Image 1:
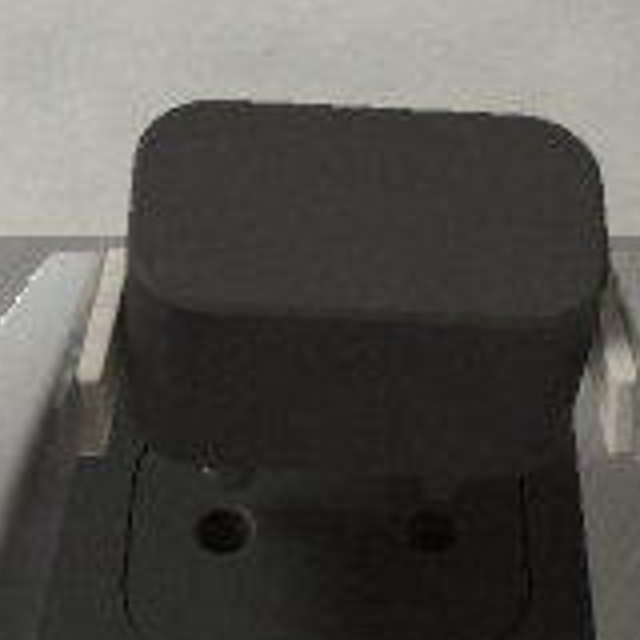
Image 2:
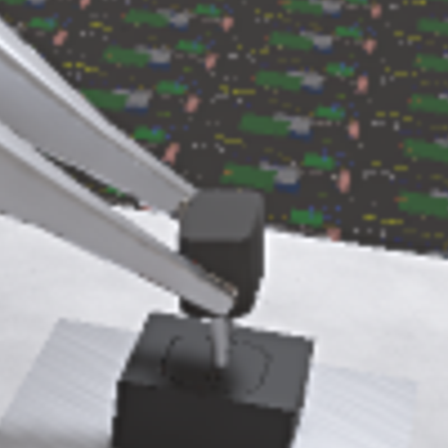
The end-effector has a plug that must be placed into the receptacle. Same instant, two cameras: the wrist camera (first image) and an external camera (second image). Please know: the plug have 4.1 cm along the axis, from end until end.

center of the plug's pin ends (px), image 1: [334, 478]
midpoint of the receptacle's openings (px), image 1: [327, 529]
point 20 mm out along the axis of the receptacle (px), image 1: [325, 384]
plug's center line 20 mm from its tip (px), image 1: [350, 356]
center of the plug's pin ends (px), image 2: [224, 349]
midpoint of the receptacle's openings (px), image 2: [215, 363]
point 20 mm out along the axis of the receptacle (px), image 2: [224, 298]
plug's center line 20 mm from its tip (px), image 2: [222, 285]
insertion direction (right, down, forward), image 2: [-0.12, 0.87, 0.49]
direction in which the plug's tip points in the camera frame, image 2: [0.03, 0.85, 0.53]
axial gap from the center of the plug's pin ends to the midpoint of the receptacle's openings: 5 mm
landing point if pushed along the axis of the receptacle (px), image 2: [221, 365]
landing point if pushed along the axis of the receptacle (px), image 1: [334, 512]

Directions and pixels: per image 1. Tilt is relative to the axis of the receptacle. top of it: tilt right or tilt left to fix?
left

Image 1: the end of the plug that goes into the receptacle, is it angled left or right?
left

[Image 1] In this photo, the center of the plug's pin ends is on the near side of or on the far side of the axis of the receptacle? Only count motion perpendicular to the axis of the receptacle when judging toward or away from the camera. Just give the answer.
far side

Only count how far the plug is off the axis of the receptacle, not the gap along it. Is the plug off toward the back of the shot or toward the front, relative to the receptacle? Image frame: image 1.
Toward the back

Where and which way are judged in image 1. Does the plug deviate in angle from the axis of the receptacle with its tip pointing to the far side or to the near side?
far side

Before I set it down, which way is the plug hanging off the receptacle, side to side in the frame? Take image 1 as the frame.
Right

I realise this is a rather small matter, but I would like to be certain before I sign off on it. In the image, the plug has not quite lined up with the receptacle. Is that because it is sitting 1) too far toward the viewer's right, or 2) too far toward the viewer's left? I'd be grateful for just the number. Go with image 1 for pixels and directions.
1
